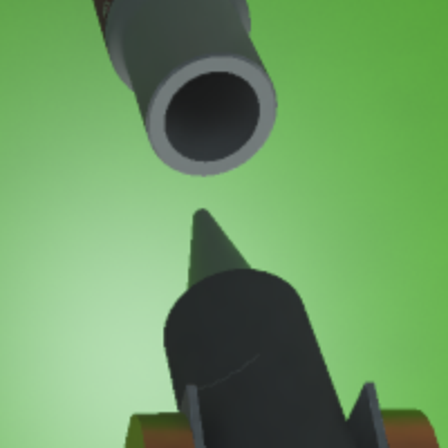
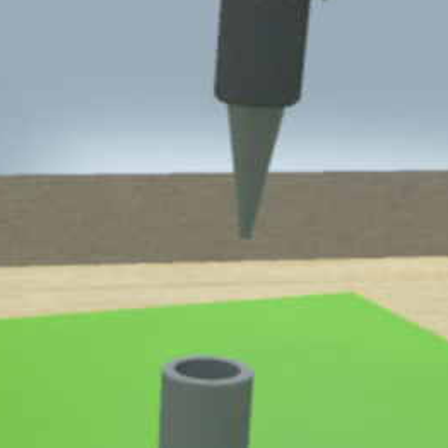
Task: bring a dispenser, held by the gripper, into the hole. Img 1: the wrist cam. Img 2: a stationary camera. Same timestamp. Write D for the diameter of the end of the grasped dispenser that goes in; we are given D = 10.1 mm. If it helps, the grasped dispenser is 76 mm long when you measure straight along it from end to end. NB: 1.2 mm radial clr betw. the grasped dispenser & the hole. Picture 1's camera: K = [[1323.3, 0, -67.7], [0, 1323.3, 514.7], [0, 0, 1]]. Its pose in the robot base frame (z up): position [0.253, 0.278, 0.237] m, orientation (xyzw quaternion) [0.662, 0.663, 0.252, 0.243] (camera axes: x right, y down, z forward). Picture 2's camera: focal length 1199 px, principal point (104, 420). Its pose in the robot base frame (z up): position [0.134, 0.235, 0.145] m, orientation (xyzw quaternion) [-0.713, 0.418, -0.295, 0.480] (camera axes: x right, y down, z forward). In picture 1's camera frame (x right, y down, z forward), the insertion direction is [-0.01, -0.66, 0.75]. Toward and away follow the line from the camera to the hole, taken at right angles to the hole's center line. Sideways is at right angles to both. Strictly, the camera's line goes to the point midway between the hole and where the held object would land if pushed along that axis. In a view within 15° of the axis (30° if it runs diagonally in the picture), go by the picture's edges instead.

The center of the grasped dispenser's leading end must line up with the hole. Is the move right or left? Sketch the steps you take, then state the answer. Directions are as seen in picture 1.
Tip at (201, 216), hole at (211, 117)
Gap along the axis ≈ 25.1 mm
Pushed straight in, it lands at (169, 123)
Its miss has a component of 41.6 px left
Scale that way ≈ 7.95 px/mm
Offset = 41.6 / 7.95 = 5.2 mm
=> Right

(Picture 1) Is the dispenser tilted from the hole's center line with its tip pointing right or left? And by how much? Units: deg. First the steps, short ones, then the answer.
Tip at (201, 216)
30 mm back along its center line: (243, 362)
If it were straight, that would be at (251, 362)
The difference has a component of 7.1 px left
At about 10.35 px/mm, that's 7.1 / 10.35 = 0.7 mm
Its rear end leans asin(0.7 / 30) = 1° that way, so its tip points right
=> Right, 1 degree
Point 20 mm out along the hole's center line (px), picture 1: (240, 189)
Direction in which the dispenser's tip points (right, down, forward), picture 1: [0.01, -0.66, 0.75]
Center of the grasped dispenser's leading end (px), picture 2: (244, 238)
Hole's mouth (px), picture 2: (207, 369)
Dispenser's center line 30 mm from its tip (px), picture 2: (260, 61)
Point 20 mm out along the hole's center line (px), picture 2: (213, 263)
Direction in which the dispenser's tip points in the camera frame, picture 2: [-0.04, 0.93, 0.37]
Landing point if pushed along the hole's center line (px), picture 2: (236, 372)
